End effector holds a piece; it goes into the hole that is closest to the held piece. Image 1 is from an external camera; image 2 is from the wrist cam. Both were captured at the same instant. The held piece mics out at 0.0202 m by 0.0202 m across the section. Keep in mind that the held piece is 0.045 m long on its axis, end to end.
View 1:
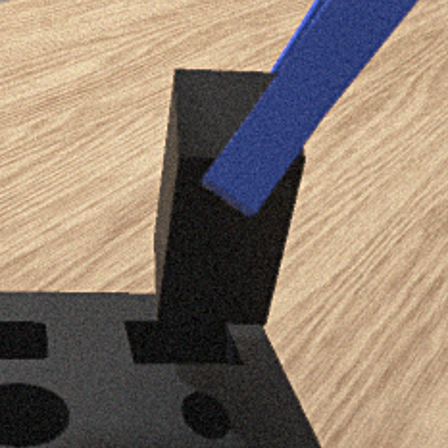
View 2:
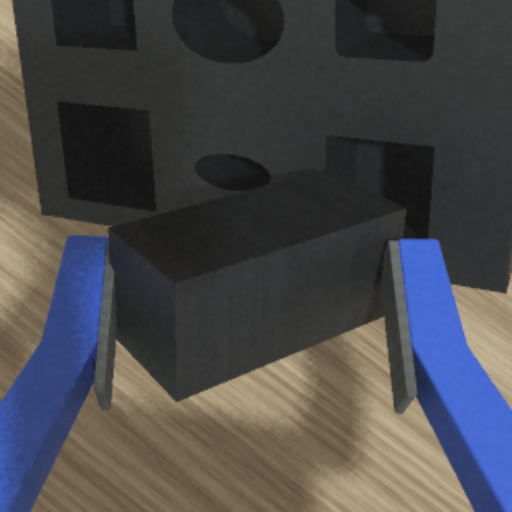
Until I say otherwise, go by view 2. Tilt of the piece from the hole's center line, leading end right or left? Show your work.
Leading end at (358, 239)
30 mm back along its center line: (221, 285)
If it were straight, that would be at (304, 322)
The difference has a component of 96.6 px left
At about 6.17 px/mm, that's 96.6 / 6.17 = 15.7 mm
Its rear end leans asin(15.7 / 30) = 32° that way, so its leading end points right
Final answer: Right
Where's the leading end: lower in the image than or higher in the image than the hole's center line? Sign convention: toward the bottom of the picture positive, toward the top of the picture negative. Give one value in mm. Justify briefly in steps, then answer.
Leading end at (358, 239), hole at (376, 191)
Gap along the axis ≈ 12.6 mm
Pushed straight in, it lands at (376, 212)
Its miss has a component of 20.7 px toward the bottom of the picture
Scale that way ≈ 4.76 px/mm
Offset = 20.7 / 4.76 = 4.3 mm
Final answer: +4.3
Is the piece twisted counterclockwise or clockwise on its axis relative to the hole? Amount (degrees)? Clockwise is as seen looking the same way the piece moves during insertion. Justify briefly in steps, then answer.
Across its leading end, its midline runs from (354, 287) to (363, 188)
Matched to the hole, that would run from (356, 289) to (361, 187)
So it's rolled about 3° clockwise
Final answer: Clockwise, 3°
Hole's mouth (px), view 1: (181, 341)
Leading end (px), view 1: (208, 279)
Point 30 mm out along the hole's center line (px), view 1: (191, 191)
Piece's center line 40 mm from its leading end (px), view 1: (234, 132)
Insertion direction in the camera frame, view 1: [-0.04, 0.96, 0.28]
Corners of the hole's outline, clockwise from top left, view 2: (326, 135), (434, 146), (427, 247), (324, 231)
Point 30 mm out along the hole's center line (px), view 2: (329, 259)
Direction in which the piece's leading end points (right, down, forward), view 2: [0.83, -0.22, 0.51]
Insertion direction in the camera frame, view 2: [0.42, -0.37, 0.83]
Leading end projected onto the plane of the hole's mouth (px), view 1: (204, 341)
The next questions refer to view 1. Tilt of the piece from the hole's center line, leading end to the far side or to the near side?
Far side
